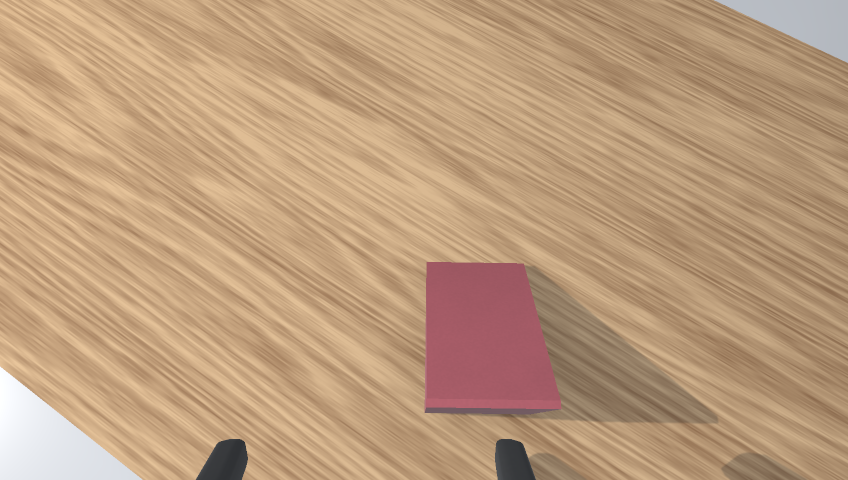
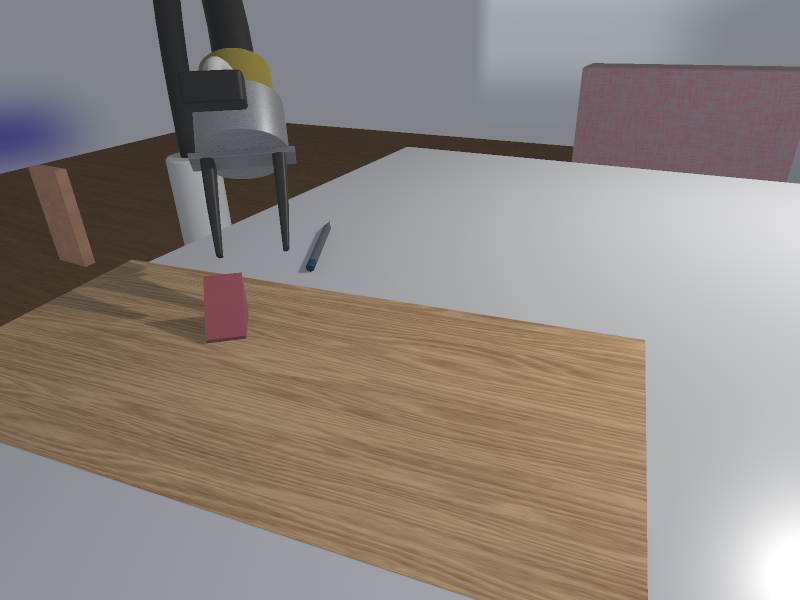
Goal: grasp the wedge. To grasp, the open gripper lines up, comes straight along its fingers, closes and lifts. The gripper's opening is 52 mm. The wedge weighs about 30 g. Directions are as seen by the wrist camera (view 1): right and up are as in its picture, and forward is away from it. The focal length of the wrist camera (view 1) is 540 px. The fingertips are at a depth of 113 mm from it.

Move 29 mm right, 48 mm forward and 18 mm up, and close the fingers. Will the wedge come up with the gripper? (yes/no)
yes

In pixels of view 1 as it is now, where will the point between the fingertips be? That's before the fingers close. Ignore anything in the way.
[484, 326]

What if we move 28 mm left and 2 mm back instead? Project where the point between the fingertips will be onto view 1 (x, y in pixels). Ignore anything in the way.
[232, 455]

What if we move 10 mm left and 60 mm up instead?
[322, 164]

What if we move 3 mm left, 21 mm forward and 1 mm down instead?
[367, 421]
